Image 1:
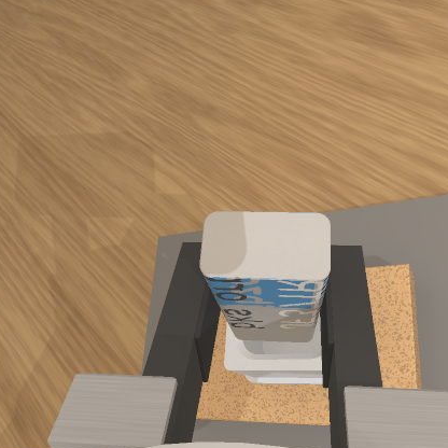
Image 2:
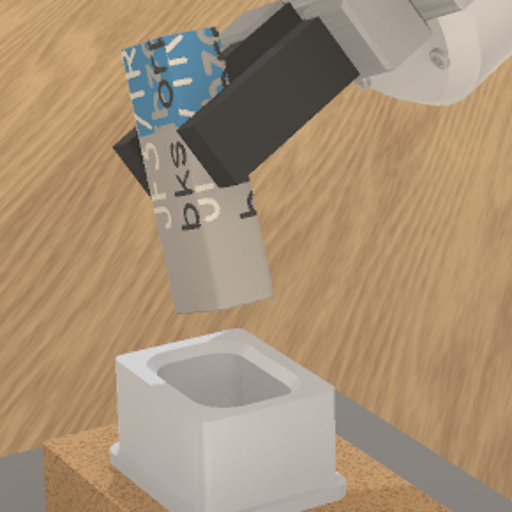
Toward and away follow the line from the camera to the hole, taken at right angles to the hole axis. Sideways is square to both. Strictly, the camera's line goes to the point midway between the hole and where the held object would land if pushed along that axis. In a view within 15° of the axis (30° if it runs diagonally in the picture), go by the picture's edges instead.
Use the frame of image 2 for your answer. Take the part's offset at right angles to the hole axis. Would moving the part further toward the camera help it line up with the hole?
Yes

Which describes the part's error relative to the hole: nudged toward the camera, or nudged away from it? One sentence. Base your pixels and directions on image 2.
It's nudged away from the camera.

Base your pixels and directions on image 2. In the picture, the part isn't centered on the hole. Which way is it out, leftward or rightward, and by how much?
Rightward, 0.8 mm

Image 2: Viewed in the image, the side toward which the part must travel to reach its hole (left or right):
Left

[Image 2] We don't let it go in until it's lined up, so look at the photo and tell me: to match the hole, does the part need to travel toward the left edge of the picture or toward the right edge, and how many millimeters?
Toward the left edge, 0.8 mm

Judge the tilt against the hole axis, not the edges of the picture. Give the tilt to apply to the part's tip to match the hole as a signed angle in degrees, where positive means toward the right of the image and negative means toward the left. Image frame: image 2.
-10°

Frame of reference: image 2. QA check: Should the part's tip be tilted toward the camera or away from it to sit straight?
The tip should be tilted 18° away from the camera.
